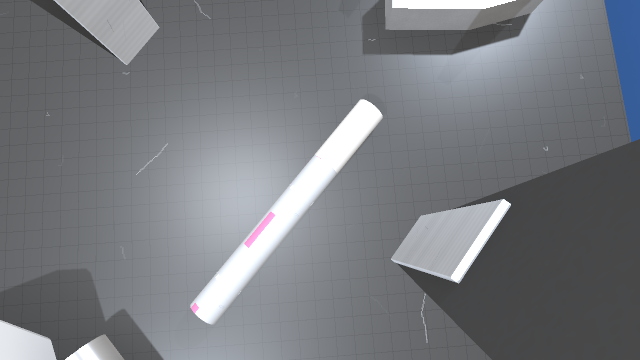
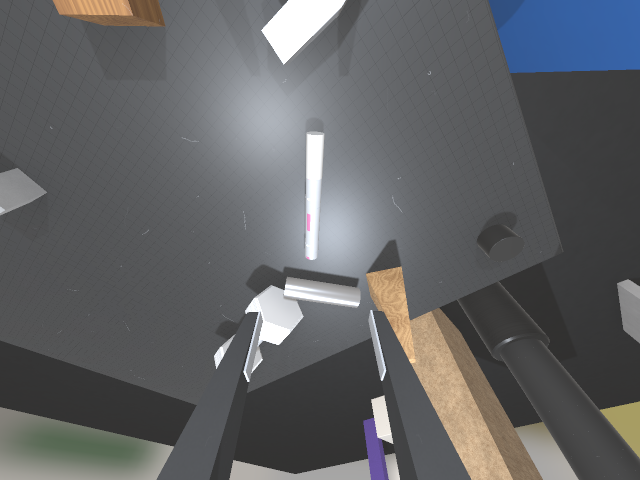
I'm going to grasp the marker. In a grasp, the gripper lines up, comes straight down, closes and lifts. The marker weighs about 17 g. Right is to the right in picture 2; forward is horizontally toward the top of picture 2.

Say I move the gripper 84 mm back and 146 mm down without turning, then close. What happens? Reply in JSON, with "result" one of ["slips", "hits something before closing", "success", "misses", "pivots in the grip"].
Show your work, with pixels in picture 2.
Open fingertips: (294, 259) and (339, 259)
Their height above the table: 4 mm
Way in: clear.
Between the pads: nothing. They close 4 mm to the side of it.
Answer: {"result": "misses"}
